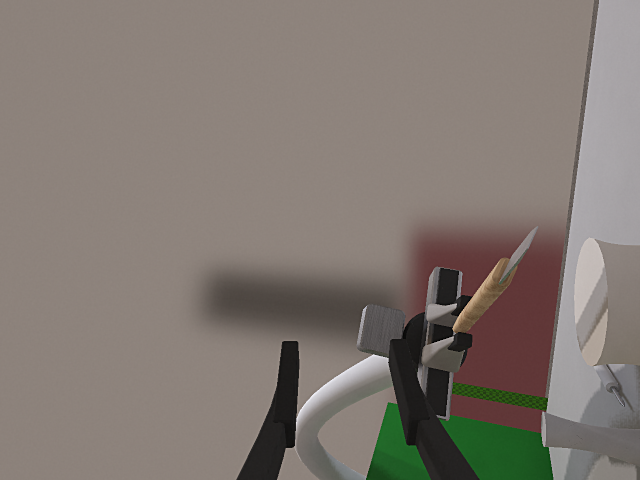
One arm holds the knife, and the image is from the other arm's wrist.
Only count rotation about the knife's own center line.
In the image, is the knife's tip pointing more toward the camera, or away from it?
Toward

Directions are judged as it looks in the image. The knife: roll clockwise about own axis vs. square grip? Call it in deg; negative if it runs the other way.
21

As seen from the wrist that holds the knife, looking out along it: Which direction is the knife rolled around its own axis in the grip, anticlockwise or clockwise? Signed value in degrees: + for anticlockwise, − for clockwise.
21

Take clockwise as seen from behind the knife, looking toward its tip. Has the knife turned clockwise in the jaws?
No

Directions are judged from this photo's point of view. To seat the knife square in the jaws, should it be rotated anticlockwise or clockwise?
Anticlockwise
